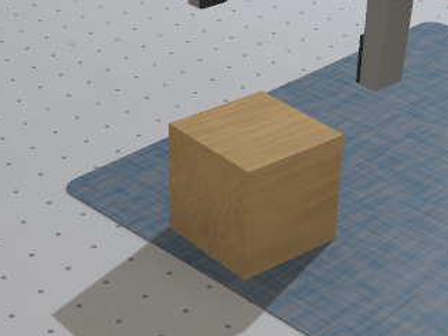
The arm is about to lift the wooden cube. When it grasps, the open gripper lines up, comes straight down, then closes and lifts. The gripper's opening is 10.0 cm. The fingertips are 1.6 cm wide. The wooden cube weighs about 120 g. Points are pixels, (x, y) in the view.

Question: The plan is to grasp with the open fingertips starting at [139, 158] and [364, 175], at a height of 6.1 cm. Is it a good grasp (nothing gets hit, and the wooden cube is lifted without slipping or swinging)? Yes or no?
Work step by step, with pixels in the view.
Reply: Way in: clear.
Between the pads: nothing. They close 0.2 cm short of it.
Answer: No
